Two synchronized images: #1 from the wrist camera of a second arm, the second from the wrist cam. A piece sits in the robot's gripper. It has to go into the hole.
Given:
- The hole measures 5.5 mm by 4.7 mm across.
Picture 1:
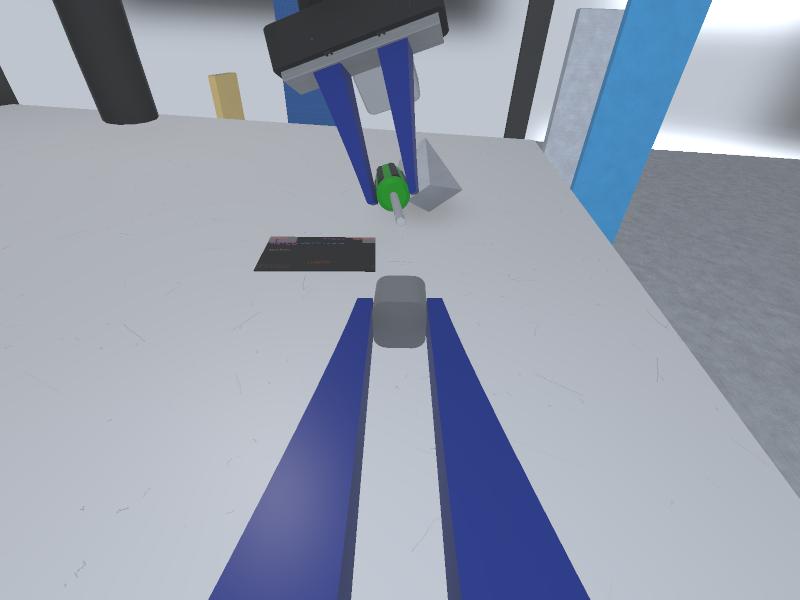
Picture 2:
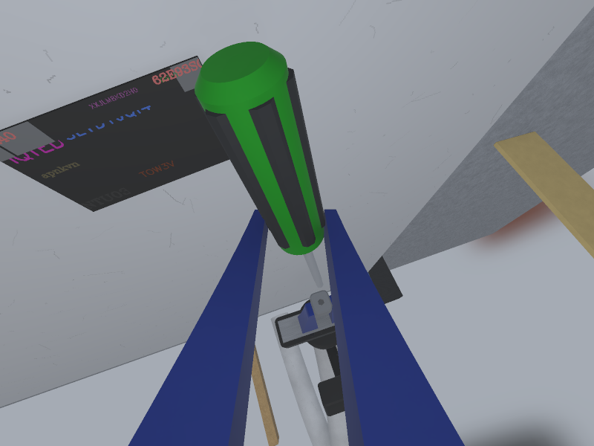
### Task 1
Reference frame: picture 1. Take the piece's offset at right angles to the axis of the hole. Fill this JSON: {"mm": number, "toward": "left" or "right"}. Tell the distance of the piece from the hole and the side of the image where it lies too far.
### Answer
{"mm": 1.6, "toward": "left"}

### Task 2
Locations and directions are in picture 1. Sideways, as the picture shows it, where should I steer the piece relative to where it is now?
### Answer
Further right

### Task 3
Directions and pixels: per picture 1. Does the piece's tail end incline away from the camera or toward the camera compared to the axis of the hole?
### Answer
Away

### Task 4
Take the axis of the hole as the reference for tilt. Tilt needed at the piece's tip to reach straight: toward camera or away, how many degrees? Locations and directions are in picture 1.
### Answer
Away, 8°
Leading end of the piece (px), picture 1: (400, 222)
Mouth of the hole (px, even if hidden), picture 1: (400, 295)
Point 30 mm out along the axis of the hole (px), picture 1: (402, 254)
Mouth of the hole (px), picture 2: (321, 302)
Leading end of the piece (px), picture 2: (319, 284)
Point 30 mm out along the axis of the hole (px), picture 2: (321, 294)
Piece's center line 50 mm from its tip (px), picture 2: (306, 249)
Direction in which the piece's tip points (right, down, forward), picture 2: [0.20, 0.52, 0.83]
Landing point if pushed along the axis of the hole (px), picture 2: (319, 302)
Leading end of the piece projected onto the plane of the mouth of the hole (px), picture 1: (395, 295)
